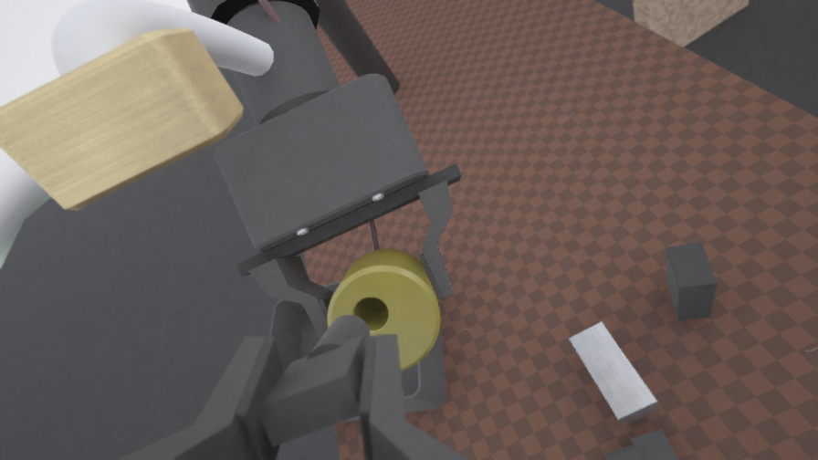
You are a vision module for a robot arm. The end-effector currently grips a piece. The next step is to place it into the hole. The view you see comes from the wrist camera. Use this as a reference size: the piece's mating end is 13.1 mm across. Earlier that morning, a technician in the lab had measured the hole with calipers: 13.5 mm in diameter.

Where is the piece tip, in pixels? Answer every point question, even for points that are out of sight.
(349, 334)
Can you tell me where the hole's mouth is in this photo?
(371, 314)
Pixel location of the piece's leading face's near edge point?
(355, 315)
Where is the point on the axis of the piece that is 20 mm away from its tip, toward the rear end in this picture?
(335, 361)
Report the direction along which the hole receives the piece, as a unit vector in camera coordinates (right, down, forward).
[-0.01, -0.16, 0.99]
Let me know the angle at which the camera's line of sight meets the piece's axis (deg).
23°
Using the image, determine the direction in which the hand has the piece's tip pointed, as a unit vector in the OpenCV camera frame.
[0.03, -0.11, 0.99]
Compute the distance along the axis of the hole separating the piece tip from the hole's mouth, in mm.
29 mm
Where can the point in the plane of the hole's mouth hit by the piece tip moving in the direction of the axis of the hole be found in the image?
(360, 304)
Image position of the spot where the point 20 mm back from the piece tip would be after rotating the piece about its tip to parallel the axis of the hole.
(338, 365)
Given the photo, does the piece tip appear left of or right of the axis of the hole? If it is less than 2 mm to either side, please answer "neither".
left
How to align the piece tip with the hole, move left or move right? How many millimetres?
right, 5 mm
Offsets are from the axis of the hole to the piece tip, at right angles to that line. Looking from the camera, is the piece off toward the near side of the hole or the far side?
Near side
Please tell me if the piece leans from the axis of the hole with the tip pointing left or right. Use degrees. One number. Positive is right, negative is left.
3
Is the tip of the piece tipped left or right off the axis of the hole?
right
